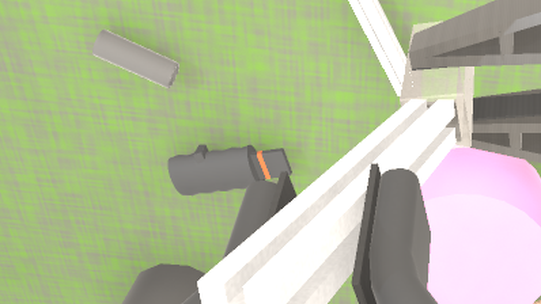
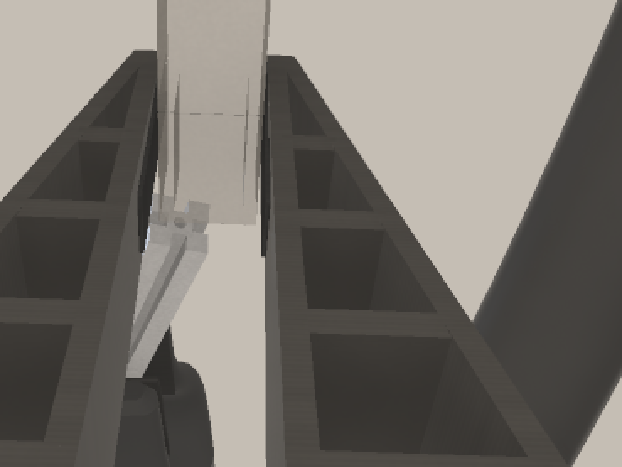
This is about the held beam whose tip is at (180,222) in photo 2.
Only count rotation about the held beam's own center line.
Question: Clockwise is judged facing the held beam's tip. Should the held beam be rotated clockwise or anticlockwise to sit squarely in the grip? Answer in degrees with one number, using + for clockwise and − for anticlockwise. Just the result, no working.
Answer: 4
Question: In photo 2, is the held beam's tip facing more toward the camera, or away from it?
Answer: Toward
